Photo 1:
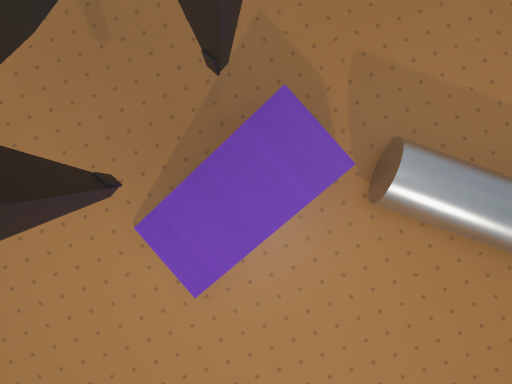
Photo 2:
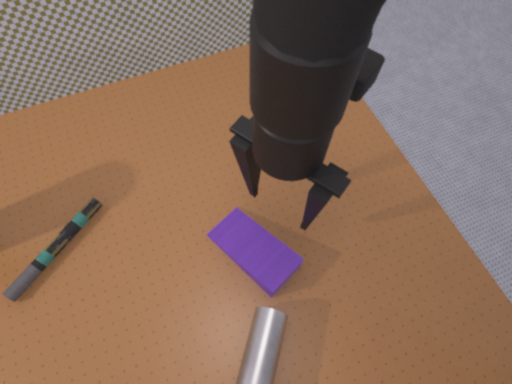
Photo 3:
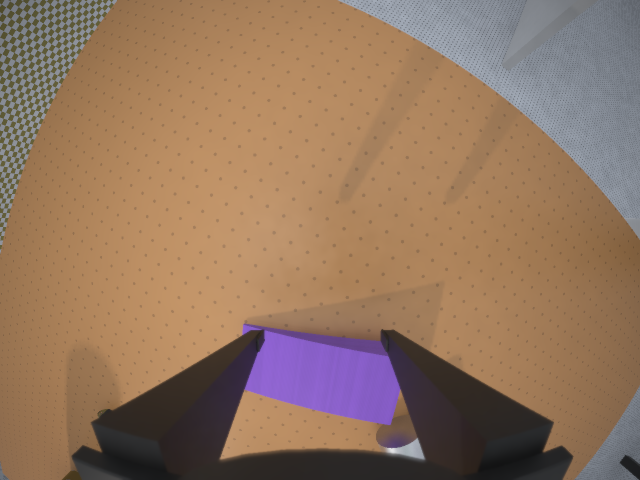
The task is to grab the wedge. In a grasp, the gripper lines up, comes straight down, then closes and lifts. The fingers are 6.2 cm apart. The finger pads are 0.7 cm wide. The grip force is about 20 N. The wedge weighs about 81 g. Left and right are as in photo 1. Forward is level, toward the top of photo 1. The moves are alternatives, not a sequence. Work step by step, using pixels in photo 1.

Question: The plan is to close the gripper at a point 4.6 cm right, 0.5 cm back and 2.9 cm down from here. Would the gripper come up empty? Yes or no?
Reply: Open fingertips: [229, 192] and [308, 101]
Their height above the table: 1.8 cm
Way in: clear.
The fingers overlap it by 1.1 cm from their tips.
They meet a corner or a slope.
That's too steep for friction to hold.
Answer: Yes

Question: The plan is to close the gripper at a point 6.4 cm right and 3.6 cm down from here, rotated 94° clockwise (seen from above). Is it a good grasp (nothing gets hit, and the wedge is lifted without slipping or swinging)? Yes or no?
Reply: Open fingertips: [262, 98] and [344, 180]
Their height above the table: 1.1 cm
Way in: clear.
The fingers overlap it by 1.7 cm from their tips.
Width at the pads: 5.1 cm
Once gripped, the pads press on it head-on.
Weight: about 81 g
Center of mass: [258, 180], 3.2 cm horizontally from the middle of where it's gripped
The pads can hold that.
Answer: Yes
